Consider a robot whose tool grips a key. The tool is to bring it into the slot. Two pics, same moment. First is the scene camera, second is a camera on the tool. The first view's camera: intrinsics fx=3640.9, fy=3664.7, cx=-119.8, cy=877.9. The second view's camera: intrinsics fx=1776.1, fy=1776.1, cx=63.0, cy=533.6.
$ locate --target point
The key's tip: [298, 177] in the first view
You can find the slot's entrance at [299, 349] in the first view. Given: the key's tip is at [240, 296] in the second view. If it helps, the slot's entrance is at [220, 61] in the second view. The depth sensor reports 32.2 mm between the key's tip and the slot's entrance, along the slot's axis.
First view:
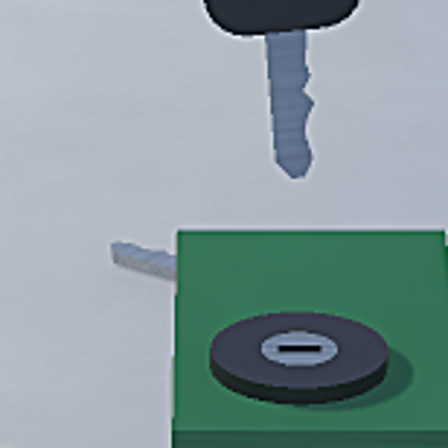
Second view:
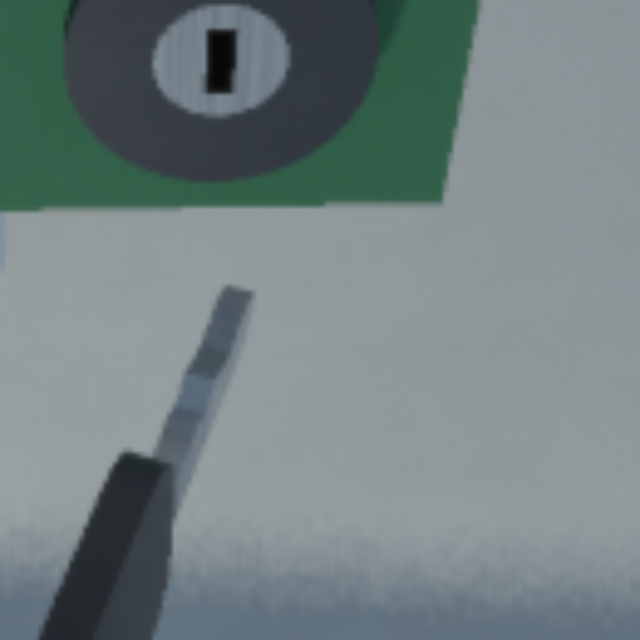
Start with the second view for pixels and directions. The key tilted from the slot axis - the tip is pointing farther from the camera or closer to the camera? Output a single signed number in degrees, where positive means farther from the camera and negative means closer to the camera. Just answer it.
-4

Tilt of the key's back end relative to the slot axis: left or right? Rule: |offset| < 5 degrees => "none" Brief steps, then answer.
Tip at [240, 296]
30 mm back along its center line: [130, 569]
If it were straight, that would be at [263, 564]
The difference has a component of 134.1 px left
At about 12.47 px/mm, that's 134.1 / 12.47 = 10.8 mm
Its back end leans asin(10.8 / 30) = 21° that way, so its tip points right
Answer: Left
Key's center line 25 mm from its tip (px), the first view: [286, 29]
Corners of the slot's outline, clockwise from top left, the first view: [277, 345], [320, 345], [321, 352], [277, 352]
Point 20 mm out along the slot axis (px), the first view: [302, 243]
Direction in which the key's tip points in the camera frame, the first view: [0.11, 0.97, 0.21]
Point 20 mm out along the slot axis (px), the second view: [232, 195]
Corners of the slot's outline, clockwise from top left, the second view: [207, 29], [237, 28], [233, 92], [204, 93]
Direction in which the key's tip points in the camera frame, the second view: [0.35, -0.80, 0.48]
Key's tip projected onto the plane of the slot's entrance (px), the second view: [220, 69]
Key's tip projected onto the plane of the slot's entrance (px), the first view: [293, 349]
